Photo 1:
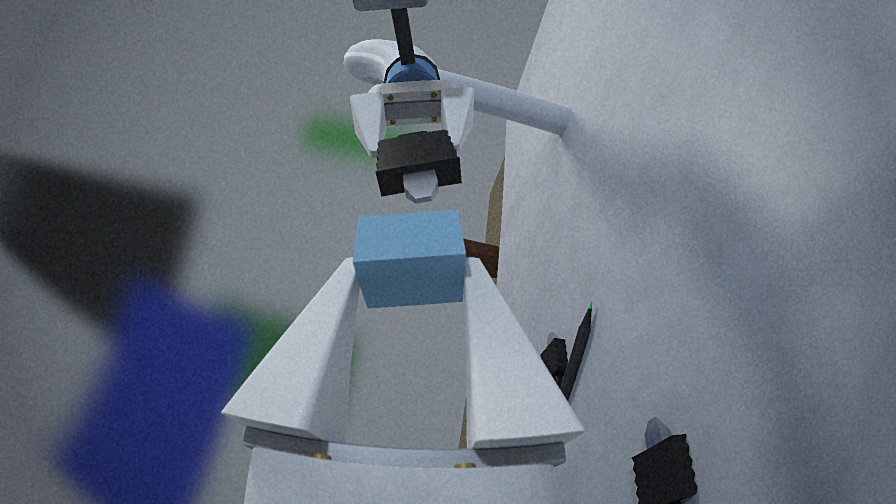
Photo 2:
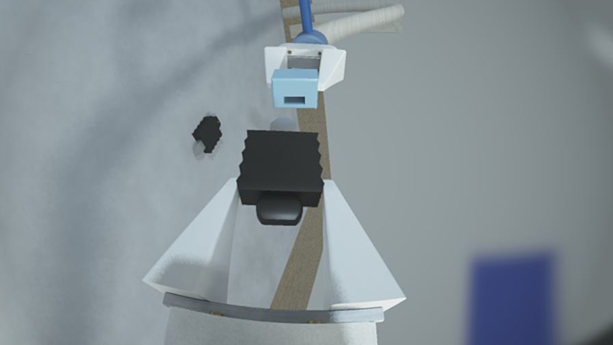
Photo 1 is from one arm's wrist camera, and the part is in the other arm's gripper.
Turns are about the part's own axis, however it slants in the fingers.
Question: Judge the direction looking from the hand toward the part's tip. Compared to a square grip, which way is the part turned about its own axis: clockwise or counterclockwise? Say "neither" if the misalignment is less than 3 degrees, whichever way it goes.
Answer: clockwise

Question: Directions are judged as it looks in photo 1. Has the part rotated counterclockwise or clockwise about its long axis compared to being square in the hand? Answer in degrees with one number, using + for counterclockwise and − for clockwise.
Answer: 5
